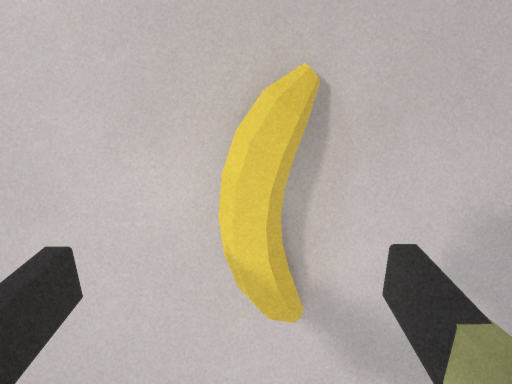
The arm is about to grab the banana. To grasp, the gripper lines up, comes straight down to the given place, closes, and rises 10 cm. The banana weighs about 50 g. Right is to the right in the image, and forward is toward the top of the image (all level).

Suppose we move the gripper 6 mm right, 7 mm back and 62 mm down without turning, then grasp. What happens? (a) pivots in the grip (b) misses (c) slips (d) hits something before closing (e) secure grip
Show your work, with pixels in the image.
Open fingertips: [161, 210] and [346, 209]
Their height above the table: 6 mm
Way in: clear.
The fingers overlap it by 19 mm from their tips.
Width at the pads: 28 mm
Once gripped, the pads press on it head-on.
Weight: about 50 g
Center of mass: [262, 215], 6 mm horizontally from the middle of where it's gripped
The pads can hold that.
Answer: e

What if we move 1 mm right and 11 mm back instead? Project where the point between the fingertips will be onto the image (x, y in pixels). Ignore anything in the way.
[236, 303]

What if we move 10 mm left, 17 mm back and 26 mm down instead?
[212, 269]
